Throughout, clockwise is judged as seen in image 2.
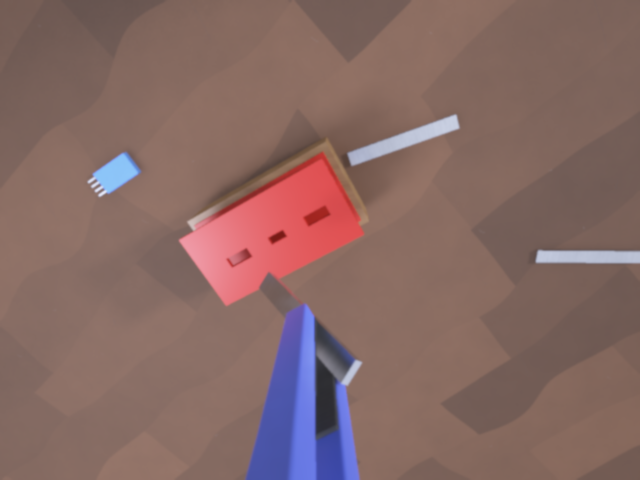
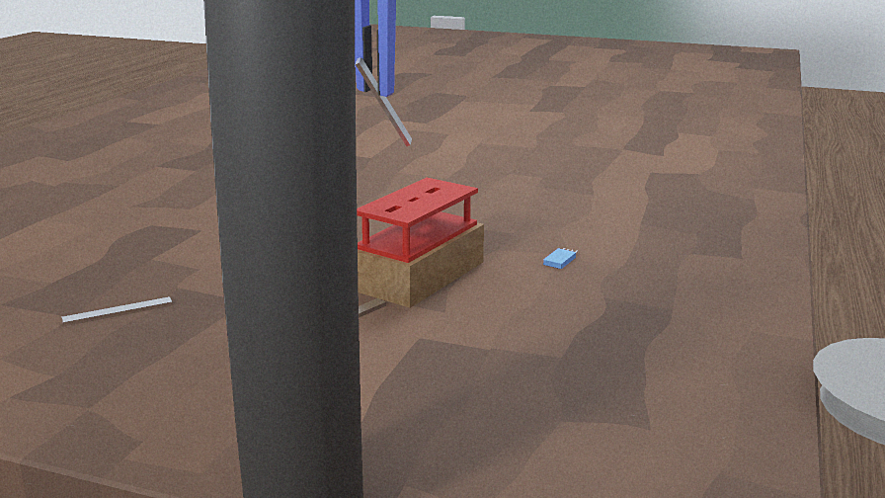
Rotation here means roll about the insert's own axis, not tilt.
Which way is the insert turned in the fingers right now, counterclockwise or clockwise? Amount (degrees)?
29 deg counterclockwise
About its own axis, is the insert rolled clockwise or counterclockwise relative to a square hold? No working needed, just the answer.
Counterclockwise
